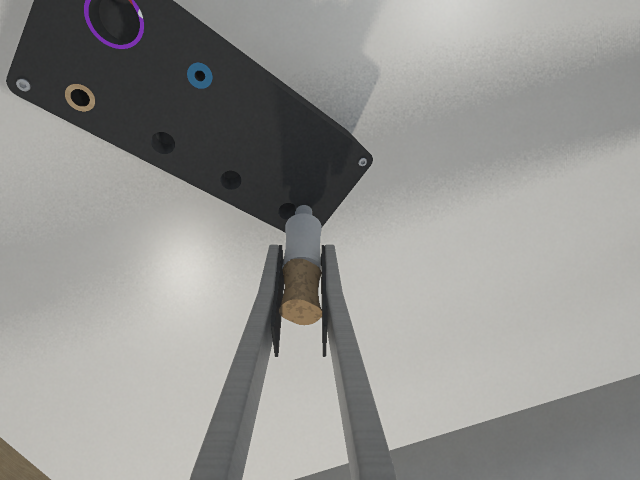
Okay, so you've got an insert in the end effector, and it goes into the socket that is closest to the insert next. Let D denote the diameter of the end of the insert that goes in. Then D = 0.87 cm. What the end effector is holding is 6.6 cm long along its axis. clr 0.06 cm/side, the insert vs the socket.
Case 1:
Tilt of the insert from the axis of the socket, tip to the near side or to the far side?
near side
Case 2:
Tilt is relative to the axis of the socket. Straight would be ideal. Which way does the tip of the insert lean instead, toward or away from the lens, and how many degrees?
Toward the lens, 5°
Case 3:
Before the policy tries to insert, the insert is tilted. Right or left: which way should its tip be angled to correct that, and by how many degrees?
Left, 14 degrees
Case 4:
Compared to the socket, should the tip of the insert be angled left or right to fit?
Left.
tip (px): (304, 211)
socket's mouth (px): (287, 211)
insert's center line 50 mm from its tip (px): (301, 282)
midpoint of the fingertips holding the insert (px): (302, 261)
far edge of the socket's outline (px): (290, 218)
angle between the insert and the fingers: 0°
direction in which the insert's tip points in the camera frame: [-0.01, -0.66, 0.75]
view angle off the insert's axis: 37°
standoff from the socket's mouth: 2 mm
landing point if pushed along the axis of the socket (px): (303, 209)
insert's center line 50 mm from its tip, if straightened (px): (326, 268)
